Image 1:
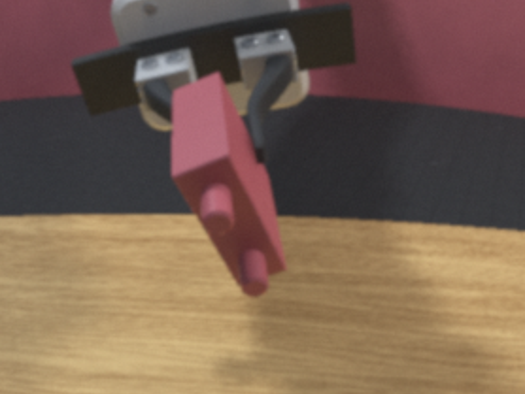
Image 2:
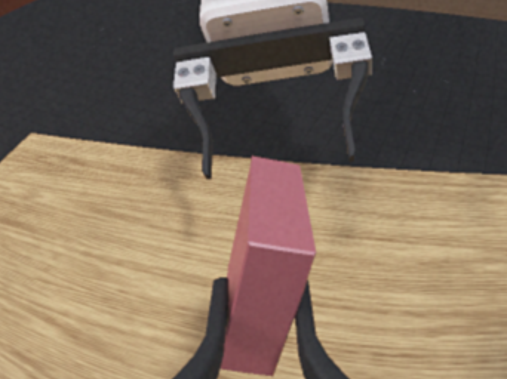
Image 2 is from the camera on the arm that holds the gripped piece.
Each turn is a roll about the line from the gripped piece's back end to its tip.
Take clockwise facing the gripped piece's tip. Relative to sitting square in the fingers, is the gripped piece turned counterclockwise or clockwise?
Counterclockwise

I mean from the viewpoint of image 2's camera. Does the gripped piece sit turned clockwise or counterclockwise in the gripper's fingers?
Clockwise
